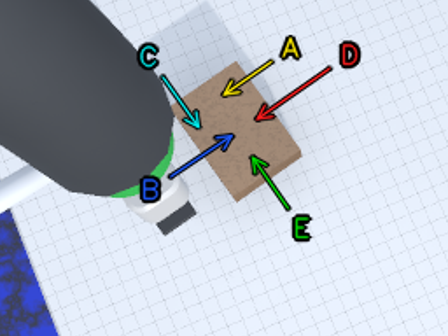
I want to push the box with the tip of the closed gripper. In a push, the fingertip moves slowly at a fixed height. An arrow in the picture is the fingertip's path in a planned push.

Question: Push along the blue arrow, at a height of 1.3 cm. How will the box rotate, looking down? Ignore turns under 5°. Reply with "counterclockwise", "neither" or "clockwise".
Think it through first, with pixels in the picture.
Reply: The push goes from (170, 176) to (231, 136).
In the picture, it goes mostly right.
The center of mass is at (236, 132).
The push's line passes through the center of mass.
Pushing right, through the center of mass, slides it with almost no turn.
Answer: neither
